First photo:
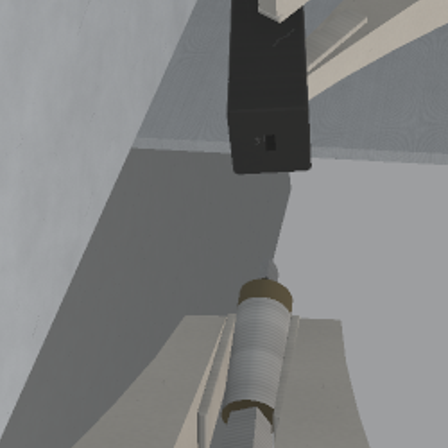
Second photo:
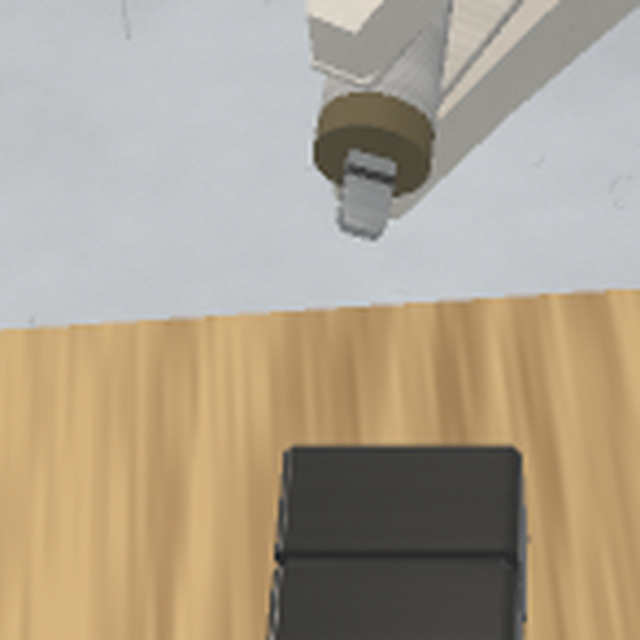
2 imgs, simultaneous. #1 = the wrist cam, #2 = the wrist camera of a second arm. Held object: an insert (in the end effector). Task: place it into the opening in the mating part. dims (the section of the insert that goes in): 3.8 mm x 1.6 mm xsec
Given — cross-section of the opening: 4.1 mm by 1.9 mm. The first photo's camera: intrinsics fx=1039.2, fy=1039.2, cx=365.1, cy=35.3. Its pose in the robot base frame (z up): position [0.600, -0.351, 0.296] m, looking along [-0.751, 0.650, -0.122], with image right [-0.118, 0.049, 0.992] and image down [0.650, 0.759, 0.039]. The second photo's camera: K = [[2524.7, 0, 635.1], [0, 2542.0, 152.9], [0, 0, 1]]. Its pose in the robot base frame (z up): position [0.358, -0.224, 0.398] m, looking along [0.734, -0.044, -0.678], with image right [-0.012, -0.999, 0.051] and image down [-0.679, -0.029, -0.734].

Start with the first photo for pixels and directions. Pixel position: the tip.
[270, 262]

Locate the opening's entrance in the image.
[270, 142]

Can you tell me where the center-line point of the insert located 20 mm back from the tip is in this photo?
[257, 366]

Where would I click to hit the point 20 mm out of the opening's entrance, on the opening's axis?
[270, 230]

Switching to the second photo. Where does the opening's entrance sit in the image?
[409, 492]

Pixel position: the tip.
[360, 232]

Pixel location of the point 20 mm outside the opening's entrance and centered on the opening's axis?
[423, 257]

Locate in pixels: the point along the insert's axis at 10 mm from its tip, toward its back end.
[375, 135]

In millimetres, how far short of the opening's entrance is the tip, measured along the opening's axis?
22.5 mm

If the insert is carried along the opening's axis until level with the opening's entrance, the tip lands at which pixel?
[339, 494]

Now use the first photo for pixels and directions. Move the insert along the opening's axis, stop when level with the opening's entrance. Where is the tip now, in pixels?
[269, 162]

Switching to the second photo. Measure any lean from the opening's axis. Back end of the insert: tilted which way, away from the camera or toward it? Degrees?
Away from the camera, 5°

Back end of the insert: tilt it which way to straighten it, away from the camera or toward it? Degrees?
Toward the camera, 5°

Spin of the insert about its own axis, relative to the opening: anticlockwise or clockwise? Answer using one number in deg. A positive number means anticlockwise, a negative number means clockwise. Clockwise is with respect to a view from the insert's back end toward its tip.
22

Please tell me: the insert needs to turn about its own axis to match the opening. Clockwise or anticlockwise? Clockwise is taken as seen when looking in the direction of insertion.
Clockwise

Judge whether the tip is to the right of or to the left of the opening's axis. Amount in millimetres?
4.9 mm left

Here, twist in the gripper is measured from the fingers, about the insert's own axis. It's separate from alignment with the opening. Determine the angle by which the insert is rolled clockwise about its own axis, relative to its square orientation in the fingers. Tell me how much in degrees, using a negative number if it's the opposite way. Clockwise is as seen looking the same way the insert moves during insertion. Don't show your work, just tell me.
-22

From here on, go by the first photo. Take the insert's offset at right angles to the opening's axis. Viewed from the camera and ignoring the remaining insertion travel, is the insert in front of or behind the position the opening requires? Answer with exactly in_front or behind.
behind
